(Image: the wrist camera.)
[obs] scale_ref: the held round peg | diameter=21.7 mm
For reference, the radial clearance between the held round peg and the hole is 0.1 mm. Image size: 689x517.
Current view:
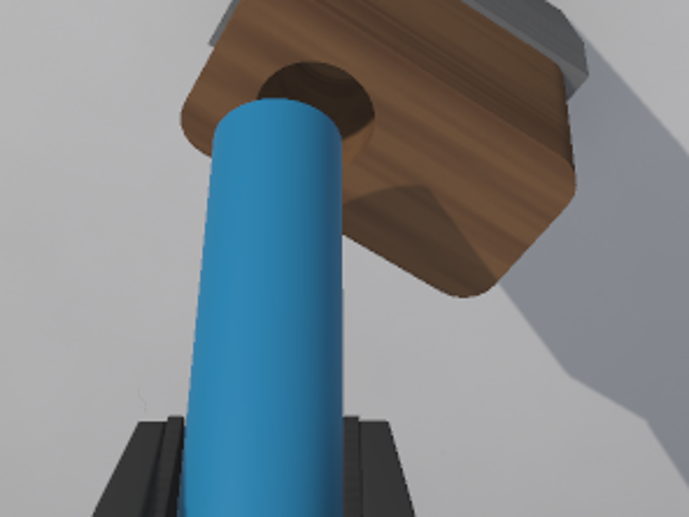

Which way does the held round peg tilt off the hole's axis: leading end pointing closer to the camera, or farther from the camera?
closer

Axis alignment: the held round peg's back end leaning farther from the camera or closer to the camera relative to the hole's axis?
farther

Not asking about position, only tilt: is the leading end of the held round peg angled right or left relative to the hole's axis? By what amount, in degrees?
left, 12°
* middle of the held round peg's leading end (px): (277, 145)
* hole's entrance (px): (314, 118)
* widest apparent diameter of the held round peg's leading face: 128 px
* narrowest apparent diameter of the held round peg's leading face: 88 px
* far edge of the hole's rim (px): (297, 167)
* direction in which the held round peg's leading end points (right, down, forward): [0.01, -0.79, 0.61]
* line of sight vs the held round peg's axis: 47°
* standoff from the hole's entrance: 13.4 mm
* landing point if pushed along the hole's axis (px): (290, 109)
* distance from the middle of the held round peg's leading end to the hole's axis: 4.5 mm
